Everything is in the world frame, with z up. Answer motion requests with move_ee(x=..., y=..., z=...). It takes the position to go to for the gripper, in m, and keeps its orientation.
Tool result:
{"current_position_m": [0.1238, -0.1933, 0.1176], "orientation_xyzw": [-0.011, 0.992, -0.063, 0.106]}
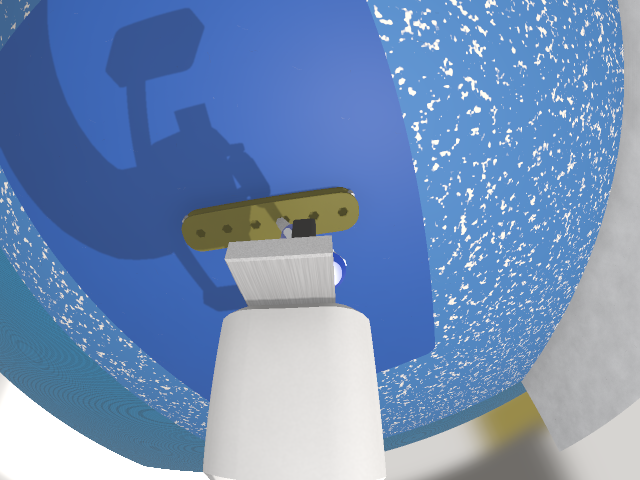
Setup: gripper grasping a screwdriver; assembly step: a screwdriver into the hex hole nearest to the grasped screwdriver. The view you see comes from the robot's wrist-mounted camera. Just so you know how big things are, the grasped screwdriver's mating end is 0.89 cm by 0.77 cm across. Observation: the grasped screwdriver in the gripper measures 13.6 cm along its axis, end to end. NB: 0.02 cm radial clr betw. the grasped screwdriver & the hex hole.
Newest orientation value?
[-0.011, 0.992, -0.063, 0.106]

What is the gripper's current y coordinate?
-0.1933 m

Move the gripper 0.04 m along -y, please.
move_ee(x=0.1238, y=-0.2333, z=0.1176)
